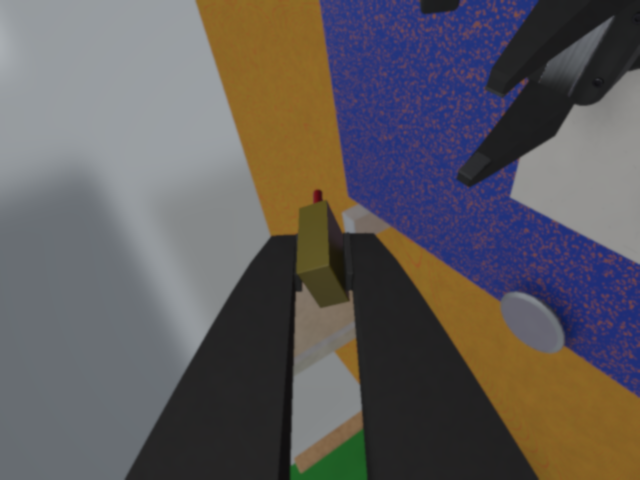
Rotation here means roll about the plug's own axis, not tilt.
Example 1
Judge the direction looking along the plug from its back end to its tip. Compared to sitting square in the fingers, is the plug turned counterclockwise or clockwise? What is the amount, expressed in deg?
20 deg counterclockwise

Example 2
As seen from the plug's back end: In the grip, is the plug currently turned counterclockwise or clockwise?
counterclockwise
